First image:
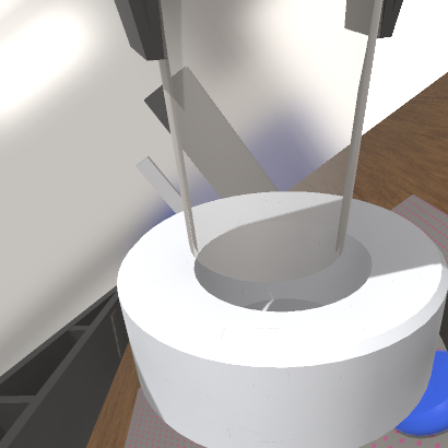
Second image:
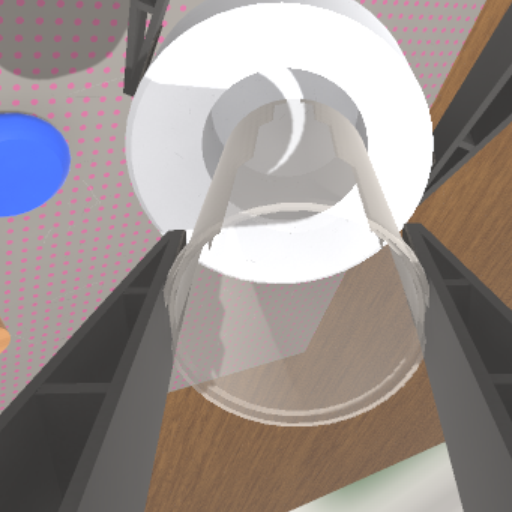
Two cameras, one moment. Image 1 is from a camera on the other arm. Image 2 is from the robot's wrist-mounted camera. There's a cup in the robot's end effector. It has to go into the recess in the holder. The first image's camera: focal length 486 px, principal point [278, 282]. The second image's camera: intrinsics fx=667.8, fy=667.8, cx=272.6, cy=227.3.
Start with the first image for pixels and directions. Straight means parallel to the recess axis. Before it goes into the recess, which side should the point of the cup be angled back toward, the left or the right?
It should be angled back toward the right.
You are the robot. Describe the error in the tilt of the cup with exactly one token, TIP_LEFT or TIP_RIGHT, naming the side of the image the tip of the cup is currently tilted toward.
TIP_LEFT
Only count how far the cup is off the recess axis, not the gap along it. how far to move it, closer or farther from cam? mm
closer, 2.5 mm
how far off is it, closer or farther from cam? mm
farther, 2.5 mm
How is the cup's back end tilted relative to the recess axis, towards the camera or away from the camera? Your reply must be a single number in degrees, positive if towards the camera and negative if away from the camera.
2.9
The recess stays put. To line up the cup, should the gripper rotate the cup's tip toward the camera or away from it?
Rotate the tip 2.9° toward the camera.
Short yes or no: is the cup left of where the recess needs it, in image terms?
Yes
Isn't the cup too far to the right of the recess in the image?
No
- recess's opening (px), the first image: [282, 259]
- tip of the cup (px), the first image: [267, 237]
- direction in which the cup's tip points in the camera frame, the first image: [-0.01, 0.81, 0.58]
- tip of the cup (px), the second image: [294, 169]
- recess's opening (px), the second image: [284, 148]
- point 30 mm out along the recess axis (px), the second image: [284, 199]
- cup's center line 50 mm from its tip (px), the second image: [295, 258]
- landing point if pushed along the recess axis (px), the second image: [294, 161]
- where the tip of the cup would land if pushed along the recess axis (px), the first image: [267, 255]
